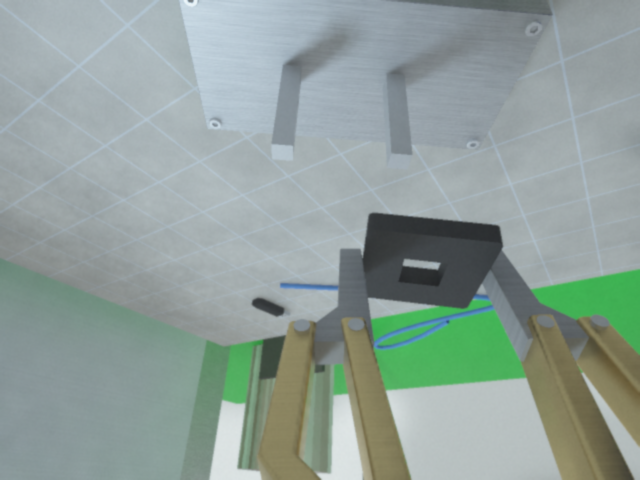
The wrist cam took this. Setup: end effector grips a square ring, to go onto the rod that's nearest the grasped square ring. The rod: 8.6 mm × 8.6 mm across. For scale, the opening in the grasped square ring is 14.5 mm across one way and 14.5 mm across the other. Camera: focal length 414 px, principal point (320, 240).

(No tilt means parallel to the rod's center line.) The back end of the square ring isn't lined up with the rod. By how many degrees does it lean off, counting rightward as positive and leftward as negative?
-4°
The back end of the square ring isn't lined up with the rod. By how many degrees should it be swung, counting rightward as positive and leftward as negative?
+4°
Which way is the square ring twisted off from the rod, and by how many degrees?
Counterclockwise, 4°
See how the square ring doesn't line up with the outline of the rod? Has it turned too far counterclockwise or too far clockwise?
counterclockwise
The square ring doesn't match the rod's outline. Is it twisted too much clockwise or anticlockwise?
anticlockwise
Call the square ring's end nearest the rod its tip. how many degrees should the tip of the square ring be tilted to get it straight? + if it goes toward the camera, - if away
+7°
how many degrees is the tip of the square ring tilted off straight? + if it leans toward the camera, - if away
-7°
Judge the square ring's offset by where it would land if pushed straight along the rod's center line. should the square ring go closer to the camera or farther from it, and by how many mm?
closer to the camera, 3.4 mm
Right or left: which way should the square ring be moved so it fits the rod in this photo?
left
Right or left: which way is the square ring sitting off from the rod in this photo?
right
